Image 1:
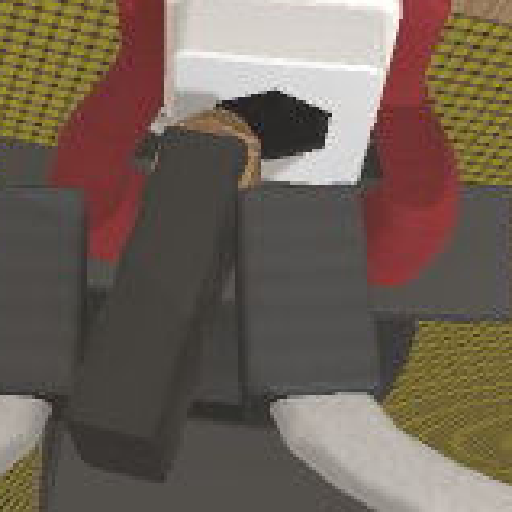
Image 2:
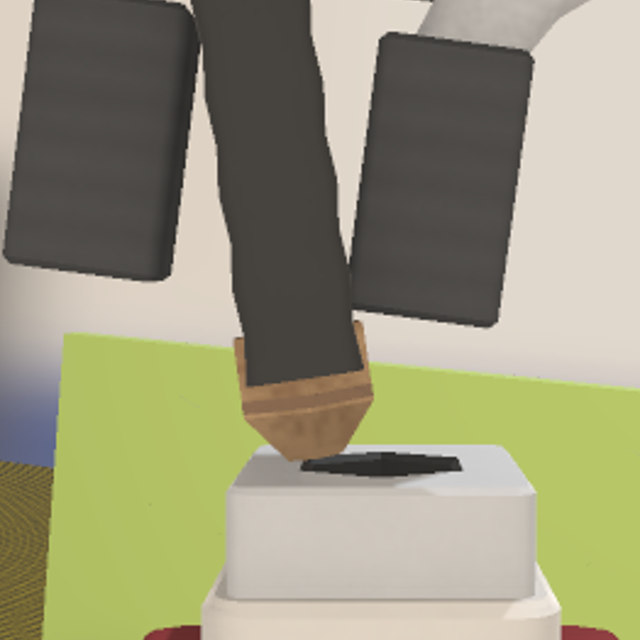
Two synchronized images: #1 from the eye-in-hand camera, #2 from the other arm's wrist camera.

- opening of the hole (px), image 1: (270, 126)
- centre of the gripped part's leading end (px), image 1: (222, 120)
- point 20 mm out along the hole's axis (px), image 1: (252, 323)
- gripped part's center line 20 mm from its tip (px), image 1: (163, 311)
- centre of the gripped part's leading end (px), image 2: (315, 455)
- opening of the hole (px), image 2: (381, 463)
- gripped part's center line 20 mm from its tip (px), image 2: (272, 160)
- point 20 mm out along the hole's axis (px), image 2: (381, 162)
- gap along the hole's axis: 0.4 mm
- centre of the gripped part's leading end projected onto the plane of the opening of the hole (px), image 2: (315, 461)
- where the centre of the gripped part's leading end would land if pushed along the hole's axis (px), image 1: (223, 117)
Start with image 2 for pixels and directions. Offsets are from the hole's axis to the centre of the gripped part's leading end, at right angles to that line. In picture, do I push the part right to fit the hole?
Yes
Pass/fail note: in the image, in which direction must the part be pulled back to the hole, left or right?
Right
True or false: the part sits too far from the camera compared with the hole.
True
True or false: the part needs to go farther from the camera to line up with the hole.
False
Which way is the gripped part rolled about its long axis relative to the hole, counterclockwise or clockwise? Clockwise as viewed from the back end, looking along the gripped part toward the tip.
counterclockwise
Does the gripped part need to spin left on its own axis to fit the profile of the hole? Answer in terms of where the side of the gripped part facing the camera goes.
yes
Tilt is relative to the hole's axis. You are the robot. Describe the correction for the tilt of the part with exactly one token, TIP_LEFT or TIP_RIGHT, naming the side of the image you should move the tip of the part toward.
TIP_LEFT
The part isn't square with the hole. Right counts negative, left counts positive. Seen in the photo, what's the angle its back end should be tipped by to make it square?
-8°
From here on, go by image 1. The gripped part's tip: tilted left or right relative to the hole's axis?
right
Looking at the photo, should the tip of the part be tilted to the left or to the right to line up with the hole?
To the left.
